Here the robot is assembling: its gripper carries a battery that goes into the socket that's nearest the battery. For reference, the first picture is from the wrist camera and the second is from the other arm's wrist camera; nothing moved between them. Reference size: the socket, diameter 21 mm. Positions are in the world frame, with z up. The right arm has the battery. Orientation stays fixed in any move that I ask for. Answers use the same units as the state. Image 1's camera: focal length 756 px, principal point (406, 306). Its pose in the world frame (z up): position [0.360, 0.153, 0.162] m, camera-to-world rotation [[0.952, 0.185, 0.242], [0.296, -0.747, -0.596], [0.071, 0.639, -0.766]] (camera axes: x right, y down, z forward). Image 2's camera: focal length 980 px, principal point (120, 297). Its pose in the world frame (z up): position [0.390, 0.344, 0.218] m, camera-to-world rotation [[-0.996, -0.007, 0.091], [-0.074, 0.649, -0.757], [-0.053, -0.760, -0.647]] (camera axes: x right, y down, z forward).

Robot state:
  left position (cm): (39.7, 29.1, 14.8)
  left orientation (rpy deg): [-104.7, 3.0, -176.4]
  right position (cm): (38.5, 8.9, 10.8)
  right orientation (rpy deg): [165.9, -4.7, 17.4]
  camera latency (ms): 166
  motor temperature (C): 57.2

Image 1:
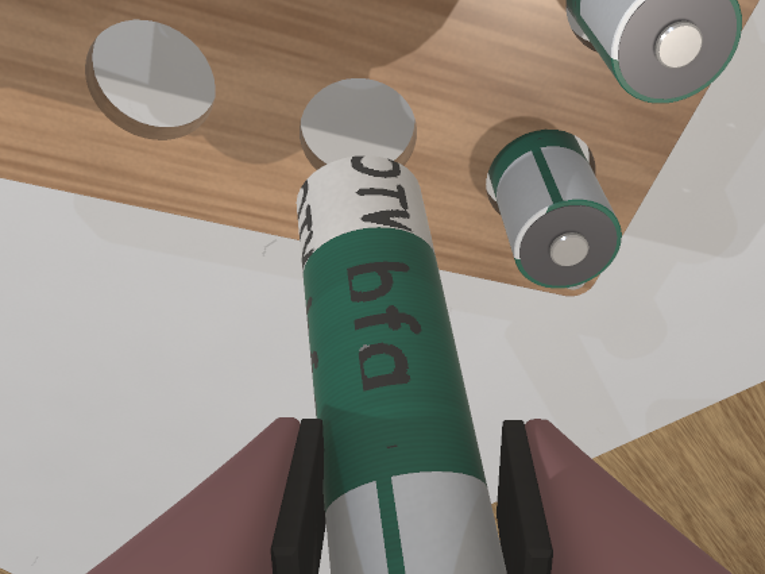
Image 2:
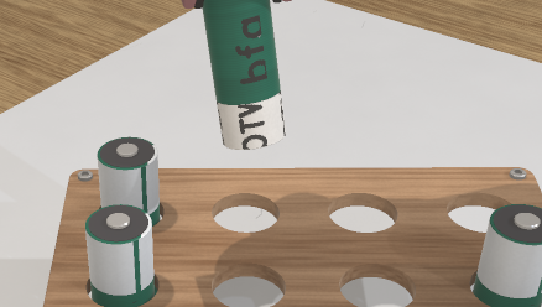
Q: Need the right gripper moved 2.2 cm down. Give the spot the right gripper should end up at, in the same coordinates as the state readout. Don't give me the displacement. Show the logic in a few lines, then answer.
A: Now at (38.5, 8.9, 10.8)
Move by (0.0, 0.0, -2.2)
x: 38.5 + 0.0 = 38.5
y: 8.9 + 0.0 = 8.9
z: 10.8 - 2.2 = 8.6
Answer: (38.5, 8.9, 8.6)
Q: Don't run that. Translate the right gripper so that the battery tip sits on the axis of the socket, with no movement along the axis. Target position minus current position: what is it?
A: (0.2, -0.4, 0.0)
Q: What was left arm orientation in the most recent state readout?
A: [-104.7, 3.0, -176.4]
